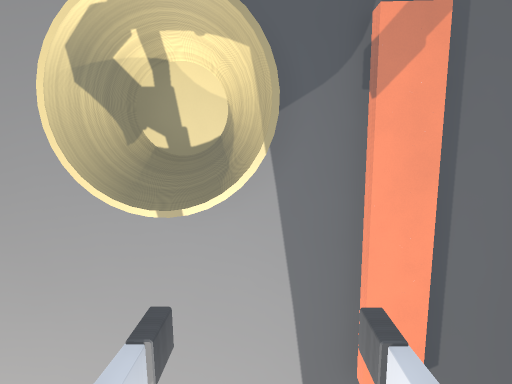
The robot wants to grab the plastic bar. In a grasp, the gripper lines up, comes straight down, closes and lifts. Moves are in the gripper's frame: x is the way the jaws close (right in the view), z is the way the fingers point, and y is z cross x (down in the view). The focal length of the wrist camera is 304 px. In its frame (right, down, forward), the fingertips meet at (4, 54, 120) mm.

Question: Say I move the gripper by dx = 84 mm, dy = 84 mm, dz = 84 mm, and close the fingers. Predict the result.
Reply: It's held firmly, and lifts cleanly.

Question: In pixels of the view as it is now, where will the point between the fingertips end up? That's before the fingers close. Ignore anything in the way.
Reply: (385, 368)

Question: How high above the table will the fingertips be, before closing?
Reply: 4 mm

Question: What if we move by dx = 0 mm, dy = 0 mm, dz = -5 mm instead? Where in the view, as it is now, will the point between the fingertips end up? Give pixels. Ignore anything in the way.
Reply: (265, 336)

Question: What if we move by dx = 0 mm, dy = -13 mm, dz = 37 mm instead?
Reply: (264, 262)

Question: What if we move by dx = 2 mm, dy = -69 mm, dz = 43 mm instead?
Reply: (267, 149)

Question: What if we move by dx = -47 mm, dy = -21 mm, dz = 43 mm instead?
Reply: (174, 242)
